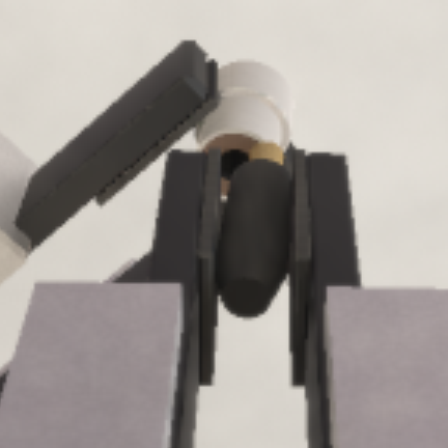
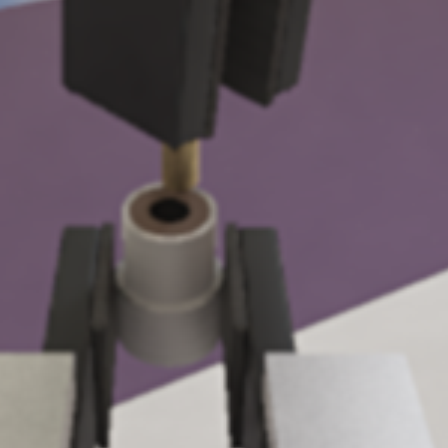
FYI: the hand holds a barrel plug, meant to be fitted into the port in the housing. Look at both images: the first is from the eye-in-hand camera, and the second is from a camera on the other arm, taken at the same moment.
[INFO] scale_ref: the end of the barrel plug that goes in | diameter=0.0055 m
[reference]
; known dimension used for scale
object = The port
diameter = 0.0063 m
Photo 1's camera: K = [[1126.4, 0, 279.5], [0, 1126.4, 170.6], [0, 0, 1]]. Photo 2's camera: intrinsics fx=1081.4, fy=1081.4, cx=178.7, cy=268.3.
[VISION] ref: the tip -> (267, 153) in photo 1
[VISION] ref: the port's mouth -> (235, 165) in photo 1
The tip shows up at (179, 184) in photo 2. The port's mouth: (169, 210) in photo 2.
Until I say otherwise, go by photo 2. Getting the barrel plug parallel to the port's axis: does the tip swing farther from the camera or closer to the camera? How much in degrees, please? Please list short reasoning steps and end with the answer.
If it were straight, the barrel plug would be seen about 53° from end-on
It's seen about 53° from end-on
Its back end leans 53 - 53 = 0°
Final answer: 0 degrees

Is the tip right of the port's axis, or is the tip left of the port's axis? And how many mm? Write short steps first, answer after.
Tip at (179, 184), port at (169, 210)
Gap along the axis ≈ 0.4 mm
Pushed straight in, it lands at (179, 186)
Its miss has a component of 9.7 px right
Scale that way ≈ 6.82 px/mm
Offset = 9.7 / 6.82 = 1.4 mm
Final answer: 1.4 mm right

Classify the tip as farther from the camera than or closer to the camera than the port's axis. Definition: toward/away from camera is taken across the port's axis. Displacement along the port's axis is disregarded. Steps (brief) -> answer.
Photo 2: tip at (179, 184), port at (169, 210)
Photo 1: tip at (267, 153), port at (235, 165)
Let g be the gap along the axis, d the offset away from photo 2's camera, and s the offset to the right in photo 2
s ≈ 1.4 mm
In photo 2 it looks 3.9 mm out along the axis: 0.79 g + 0.62 d = 3.9
In photo 1 it looks -2.9 mm out along the axis: 0.49 g - 0.68 d + 0.54 s = -2.9
Solving: g = 0.5 mm, d = 5.7 mm
Final answer: Farther
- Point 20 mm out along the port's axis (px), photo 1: (222, 231)
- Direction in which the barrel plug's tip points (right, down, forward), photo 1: [0.06, -0.49, 0.87]
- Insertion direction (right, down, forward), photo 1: [0.06, -0.49, 0.87]
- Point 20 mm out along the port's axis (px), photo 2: (169, 91)
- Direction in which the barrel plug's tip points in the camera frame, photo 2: [-0.01, 0.75, 0.66]
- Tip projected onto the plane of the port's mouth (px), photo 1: (267, 152)

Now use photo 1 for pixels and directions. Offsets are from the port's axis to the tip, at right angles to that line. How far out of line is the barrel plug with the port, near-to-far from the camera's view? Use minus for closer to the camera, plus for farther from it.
-3.5 mm

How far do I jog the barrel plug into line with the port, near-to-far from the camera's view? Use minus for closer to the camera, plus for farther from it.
+3.5 mm
